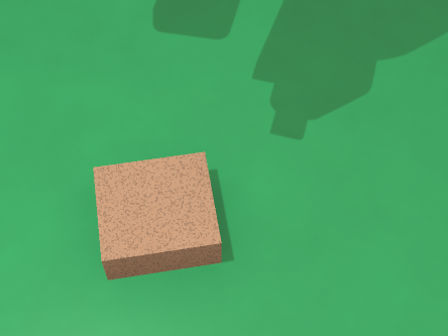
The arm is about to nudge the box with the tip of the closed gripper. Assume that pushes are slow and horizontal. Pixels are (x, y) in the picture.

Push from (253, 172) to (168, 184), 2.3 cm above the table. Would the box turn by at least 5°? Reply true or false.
true
